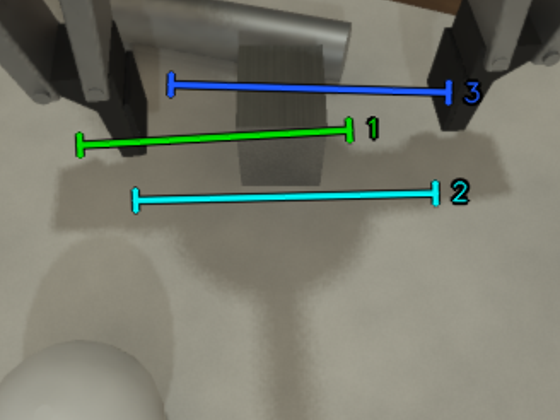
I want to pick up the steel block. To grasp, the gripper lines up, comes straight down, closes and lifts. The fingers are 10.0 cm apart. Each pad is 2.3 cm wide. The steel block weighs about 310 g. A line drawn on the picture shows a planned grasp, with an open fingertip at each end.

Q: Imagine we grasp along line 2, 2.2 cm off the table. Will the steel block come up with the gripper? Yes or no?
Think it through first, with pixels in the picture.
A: Open fingertips: (135, 200) and (435, 193)
Way in: clear.
Between the pads: nothing. They close 0.6 cm to the side of it.
Answer: No
